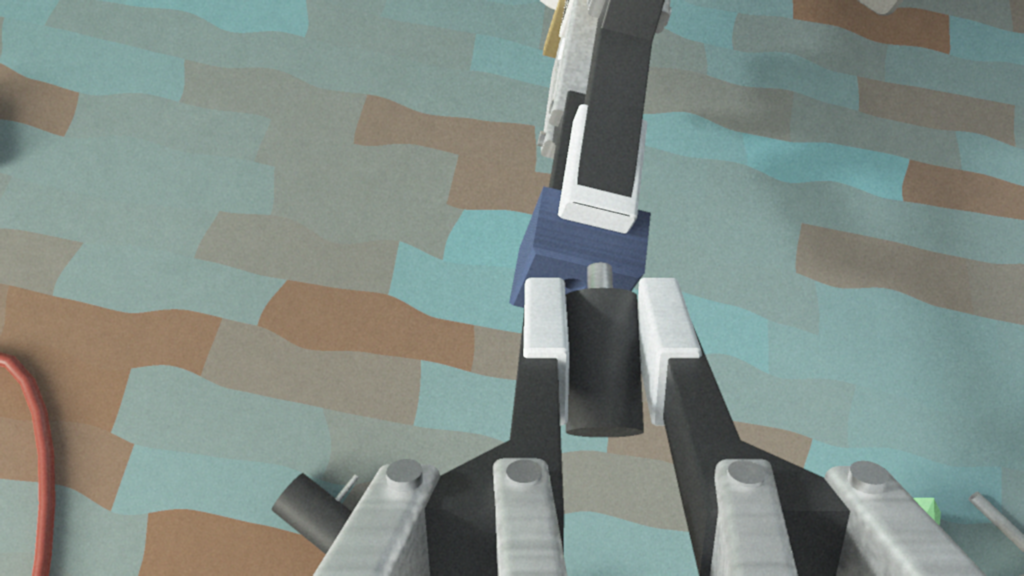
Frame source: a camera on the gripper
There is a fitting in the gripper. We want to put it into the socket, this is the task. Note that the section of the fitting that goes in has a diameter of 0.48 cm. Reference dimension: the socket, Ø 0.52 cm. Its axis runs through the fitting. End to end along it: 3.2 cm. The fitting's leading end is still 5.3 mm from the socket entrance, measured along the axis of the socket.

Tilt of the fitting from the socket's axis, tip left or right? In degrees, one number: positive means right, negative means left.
-9

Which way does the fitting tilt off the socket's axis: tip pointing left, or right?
left

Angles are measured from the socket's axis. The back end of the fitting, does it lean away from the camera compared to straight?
Yes

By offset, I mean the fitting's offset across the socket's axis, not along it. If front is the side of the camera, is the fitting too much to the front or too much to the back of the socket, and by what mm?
Too much to the front, 18.2 mm.
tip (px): (599, 267)
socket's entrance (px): (574, 284)
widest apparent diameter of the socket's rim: 24 px
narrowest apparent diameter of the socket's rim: 11 px
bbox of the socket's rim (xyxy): [562, 278, 585, 290]
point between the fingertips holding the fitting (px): (600, 312)
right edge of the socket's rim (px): (586, 286)
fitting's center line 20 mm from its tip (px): (602, 367)
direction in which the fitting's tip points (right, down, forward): [0.01, -0.93, 0.36]
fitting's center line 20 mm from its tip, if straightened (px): (587, 362)
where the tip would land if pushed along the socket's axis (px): (602, 243)
